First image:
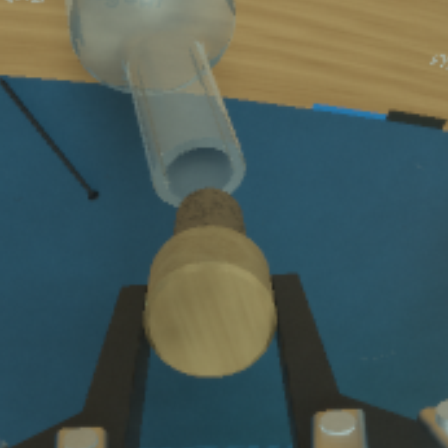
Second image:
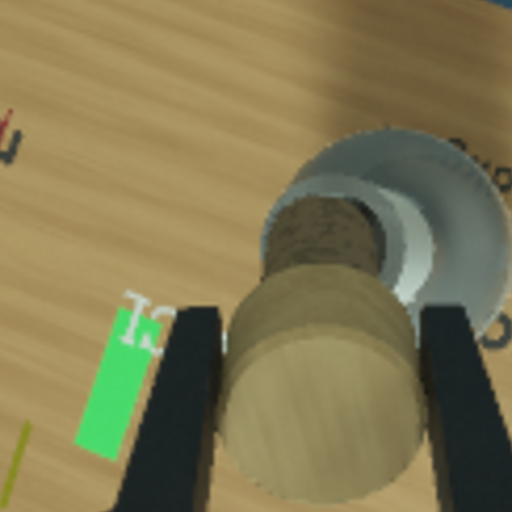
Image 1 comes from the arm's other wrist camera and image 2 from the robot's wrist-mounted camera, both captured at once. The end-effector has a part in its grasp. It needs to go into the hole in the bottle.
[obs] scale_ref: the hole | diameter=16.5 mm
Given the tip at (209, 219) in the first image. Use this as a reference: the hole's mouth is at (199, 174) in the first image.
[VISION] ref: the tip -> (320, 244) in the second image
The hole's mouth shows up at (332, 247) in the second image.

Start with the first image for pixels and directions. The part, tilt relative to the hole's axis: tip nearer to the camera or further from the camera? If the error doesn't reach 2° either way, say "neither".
Further
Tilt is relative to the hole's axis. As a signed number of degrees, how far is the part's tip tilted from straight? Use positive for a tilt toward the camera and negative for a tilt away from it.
-26°
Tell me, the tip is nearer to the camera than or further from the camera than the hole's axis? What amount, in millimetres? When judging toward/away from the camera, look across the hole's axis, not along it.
0 mm
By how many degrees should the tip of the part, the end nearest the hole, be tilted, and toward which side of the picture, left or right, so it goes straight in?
6° to the left
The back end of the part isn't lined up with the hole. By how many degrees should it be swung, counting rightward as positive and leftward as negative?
+6°
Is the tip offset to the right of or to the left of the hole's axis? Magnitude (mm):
Left, 1 mm
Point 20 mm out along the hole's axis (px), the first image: (218, 235)
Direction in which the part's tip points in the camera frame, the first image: [-0.04, -0.47, 0.88]
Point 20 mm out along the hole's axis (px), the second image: (307, 246)
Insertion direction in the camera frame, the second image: [0.14, -0.07, 0.99]
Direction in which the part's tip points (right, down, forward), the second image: [-0.04, -0.47, 0.88]
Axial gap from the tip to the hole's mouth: 15 mm
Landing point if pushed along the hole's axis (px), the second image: (337, 246)
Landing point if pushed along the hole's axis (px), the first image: (196, 175)
